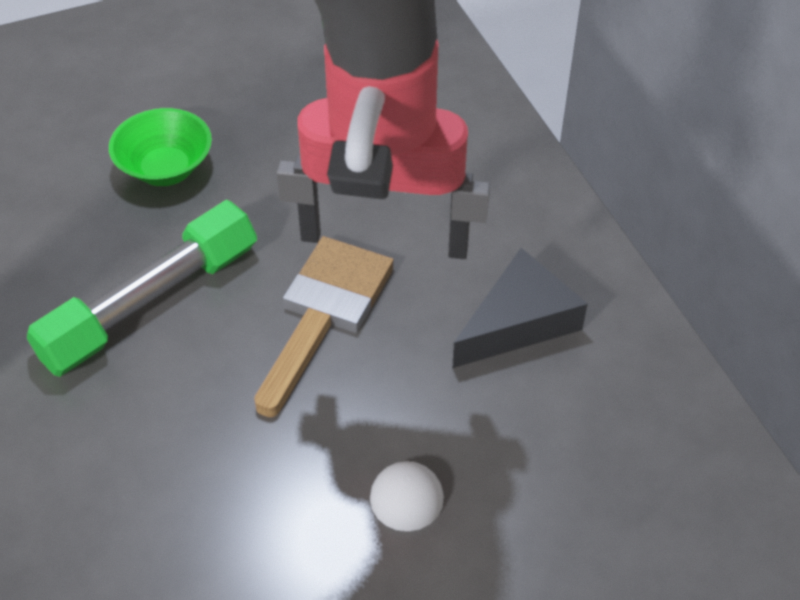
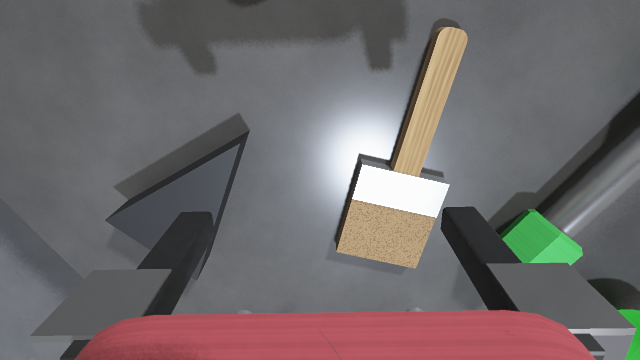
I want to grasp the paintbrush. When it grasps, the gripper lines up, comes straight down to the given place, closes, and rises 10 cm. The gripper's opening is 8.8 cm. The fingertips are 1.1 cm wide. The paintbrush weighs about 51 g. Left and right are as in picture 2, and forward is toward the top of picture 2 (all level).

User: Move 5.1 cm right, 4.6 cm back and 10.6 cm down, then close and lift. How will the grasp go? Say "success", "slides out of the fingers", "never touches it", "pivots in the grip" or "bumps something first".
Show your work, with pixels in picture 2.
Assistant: Open fingertips: [334, 209] and [461, 207]
Their height above the table: 1.6 cm
Way in: clear.
Between the pads: nothing. They close 0.3 cm short of it.
Answer: never touches it
